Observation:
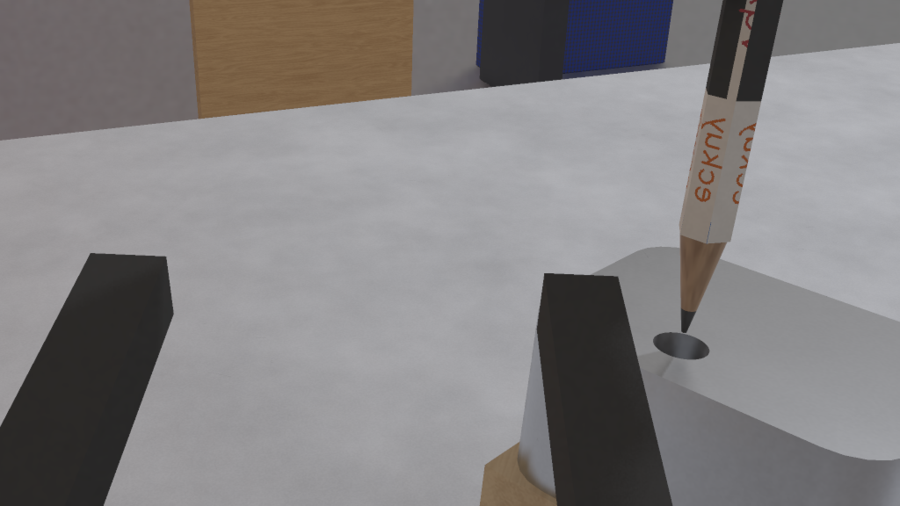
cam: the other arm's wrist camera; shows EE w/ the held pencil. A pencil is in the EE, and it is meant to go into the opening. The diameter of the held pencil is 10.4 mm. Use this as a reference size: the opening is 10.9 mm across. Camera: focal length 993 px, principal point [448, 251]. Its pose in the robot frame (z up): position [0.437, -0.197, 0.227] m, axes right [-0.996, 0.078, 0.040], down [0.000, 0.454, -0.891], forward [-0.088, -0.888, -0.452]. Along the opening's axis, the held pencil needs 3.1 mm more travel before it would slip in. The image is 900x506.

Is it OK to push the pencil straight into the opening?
Yes. It's lined up and straight, so slide it straight in.

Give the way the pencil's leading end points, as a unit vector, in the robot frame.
[0.05, 0.06, -1.00]

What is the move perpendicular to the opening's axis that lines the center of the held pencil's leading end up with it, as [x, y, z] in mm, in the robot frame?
[-0.1, -0.1, 0.0]

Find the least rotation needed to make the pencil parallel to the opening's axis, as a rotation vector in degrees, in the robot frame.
[0, 0, 0]
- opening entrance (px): [681, 345]
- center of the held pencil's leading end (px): [683, 331]
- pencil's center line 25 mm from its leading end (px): [708, 211]
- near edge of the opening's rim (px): [678, 358]
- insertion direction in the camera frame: [-0.09, 0.91, 0.40]
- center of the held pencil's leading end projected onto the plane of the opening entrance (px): [681, 345]
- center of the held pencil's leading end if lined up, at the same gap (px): [684, 331]
